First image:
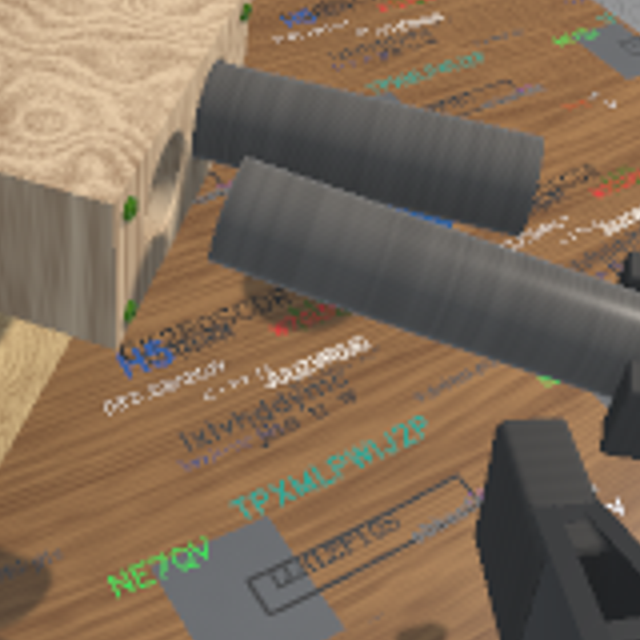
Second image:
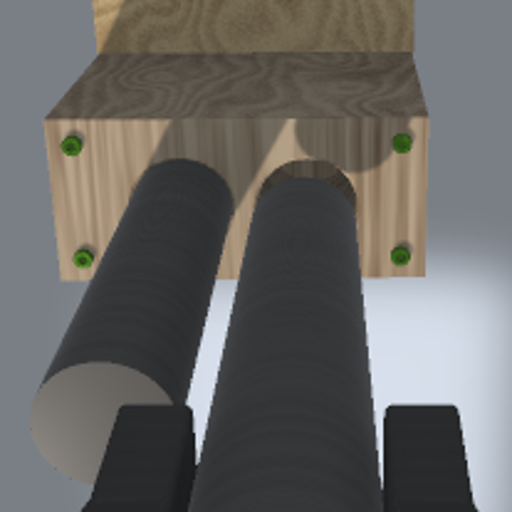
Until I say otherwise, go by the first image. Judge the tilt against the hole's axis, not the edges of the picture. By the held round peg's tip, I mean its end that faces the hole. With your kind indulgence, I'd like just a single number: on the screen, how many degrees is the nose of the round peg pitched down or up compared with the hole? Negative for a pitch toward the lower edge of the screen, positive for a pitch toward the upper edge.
+5.3°
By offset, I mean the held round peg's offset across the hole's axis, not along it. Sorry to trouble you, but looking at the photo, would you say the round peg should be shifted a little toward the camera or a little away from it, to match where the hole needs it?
toward
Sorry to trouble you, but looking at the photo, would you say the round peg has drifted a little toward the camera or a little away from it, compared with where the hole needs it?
away
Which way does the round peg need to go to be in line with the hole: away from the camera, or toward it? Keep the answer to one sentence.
It needs to go toward the camera.
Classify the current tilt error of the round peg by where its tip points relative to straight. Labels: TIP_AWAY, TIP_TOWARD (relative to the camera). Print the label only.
TIP_TOWARD
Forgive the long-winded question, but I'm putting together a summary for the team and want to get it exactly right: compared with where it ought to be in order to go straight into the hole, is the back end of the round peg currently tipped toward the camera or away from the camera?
Away
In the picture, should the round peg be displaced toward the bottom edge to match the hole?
No
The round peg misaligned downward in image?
Yes
